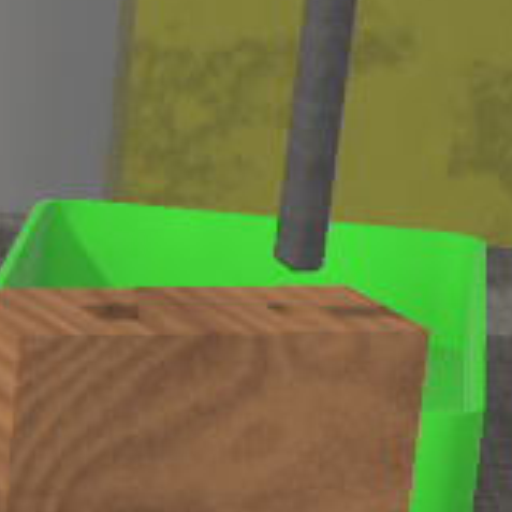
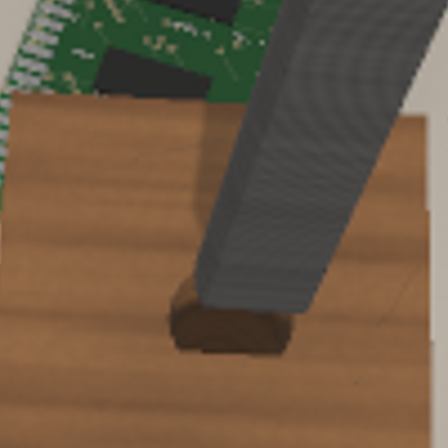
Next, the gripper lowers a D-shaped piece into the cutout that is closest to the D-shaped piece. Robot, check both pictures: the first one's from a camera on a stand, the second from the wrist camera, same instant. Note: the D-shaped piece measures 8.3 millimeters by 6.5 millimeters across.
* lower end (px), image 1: (295, 265)
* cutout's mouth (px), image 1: (289, 310)
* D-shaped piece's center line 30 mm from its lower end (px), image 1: (320, 71)
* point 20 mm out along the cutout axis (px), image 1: (302, 180)
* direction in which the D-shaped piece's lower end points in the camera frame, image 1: [-0.06, 0.92, 0.40]
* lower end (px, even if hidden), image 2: (254, 280)
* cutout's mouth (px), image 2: (231, 319)
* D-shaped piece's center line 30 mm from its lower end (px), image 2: (336, 72)
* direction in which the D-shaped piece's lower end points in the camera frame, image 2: [-0.19, 0.49, 0.85]
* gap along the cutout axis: 7.2 mm
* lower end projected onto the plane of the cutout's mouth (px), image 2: (244, 321)
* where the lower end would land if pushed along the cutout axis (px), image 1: (290, 311)
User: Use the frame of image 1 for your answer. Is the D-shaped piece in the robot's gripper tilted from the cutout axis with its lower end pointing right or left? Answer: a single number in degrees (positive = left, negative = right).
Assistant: 1
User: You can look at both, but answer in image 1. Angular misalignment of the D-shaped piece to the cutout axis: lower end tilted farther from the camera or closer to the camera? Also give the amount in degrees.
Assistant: farther, 3 degrees
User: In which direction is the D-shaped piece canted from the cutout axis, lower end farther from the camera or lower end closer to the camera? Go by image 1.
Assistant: farther
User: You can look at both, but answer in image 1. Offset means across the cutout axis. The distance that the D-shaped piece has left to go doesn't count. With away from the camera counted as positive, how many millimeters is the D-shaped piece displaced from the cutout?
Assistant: -0.9 mm
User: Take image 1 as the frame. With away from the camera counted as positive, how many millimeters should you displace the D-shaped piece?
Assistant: 0.9 mm
